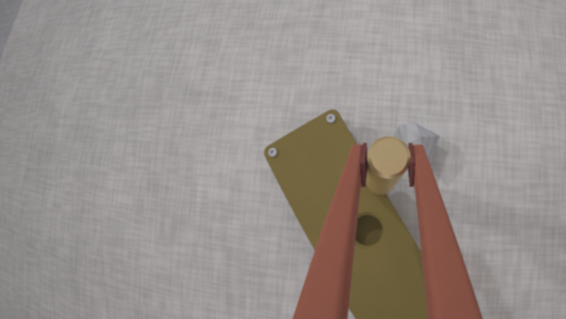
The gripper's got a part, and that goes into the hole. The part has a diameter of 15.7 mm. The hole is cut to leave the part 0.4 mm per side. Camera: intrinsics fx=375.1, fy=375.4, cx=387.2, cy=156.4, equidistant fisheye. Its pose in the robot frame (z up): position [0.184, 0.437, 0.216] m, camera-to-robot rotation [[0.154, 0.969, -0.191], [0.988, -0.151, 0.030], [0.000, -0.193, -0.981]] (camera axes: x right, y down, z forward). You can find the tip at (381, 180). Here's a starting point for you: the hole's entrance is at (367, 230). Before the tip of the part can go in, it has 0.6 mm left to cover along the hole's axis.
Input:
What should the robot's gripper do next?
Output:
Tilt the part's back end 4° left, pivoting on its tip. Shift the part 7.3 mm left and 26.6 mm down in the image. Then push it straight in.
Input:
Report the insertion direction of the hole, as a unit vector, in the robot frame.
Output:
[0.00, 0.00, -1.00]
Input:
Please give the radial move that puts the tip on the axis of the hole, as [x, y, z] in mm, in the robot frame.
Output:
[25.2, -11.3, 0.0]
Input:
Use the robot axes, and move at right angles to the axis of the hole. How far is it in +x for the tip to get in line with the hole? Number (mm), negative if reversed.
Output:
25.2
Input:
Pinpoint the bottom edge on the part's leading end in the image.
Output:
(381, 192)
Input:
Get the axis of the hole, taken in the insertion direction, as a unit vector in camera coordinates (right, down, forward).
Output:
[0.00, 0.19, 0.98]
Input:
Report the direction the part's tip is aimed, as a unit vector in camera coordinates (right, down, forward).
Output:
[-0.06, 0.19, 0.98]
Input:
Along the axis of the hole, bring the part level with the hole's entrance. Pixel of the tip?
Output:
(381, 180)
